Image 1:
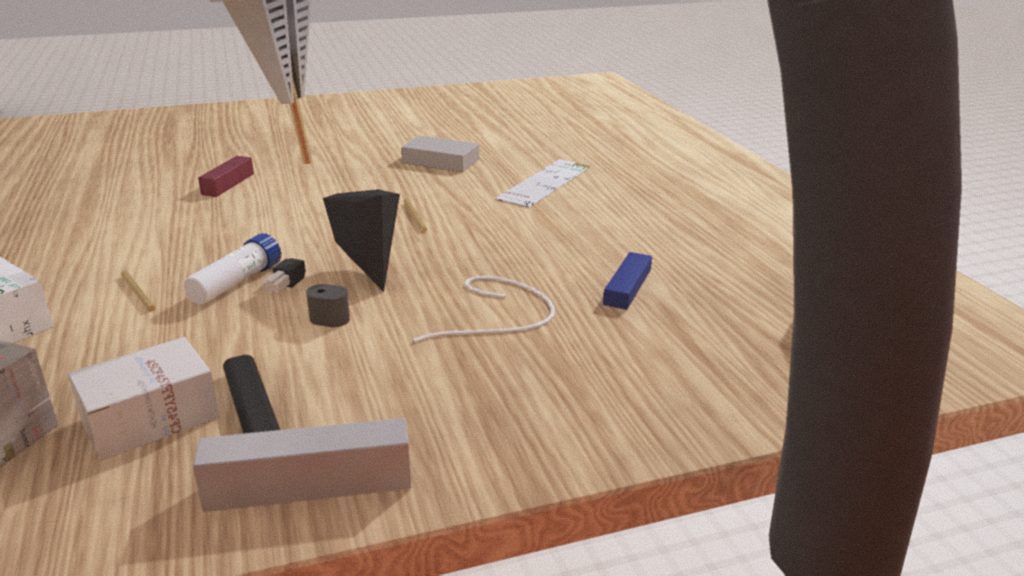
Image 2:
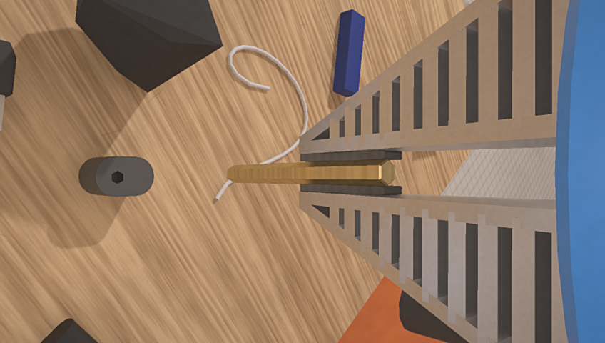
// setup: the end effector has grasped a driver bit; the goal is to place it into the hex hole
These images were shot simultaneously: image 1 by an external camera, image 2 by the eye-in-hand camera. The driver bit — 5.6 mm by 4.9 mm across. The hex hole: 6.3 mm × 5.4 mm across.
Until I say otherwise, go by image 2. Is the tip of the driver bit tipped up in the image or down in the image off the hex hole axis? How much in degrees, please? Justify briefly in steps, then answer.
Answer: Tip at [233, 173]
50 mm back along its center line: [340, 172]
If it were straight, that would be at [360, 174]
The difference has a component of 1.5 px up in the image
At about 4.25 px/mm, that's 1.5 / 4.25 = 0.4 mm
Its rear end leans asin(0.4 / 50) = 0° that way
Final answer: 0°
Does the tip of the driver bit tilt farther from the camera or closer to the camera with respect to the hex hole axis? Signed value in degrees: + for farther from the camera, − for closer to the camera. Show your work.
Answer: If it were straight, the driver bit would be seen about 37° from end-on
It's seen about 29° from end-on
Its rear end leans 37 - 29 = 8° closer to the camera, so its tip points farther from the camera
Final answer: 8
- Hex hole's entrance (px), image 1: [320, 290]
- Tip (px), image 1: [307, 163]
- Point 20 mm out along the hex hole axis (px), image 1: [317, 263]
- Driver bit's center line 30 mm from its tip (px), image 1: [296, 114]
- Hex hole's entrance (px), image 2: [117, 177]
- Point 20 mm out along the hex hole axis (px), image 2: [137, 177]
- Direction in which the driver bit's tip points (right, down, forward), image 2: [-0.62, 0.01, 0.79]
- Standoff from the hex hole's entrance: 87.9 mm
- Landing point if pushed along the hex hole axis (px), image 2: [117, 173]
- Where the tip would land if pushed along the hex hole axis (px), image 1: [321, 289]
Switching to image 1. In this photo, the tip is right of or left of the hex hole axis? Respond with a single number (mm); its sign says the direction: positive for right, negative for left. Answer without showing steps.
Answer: 0.8
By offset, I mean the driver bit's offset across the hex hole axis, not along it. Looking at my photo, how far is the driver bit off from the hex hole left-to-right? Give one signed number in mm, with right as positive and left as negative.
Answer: +0.8 mm
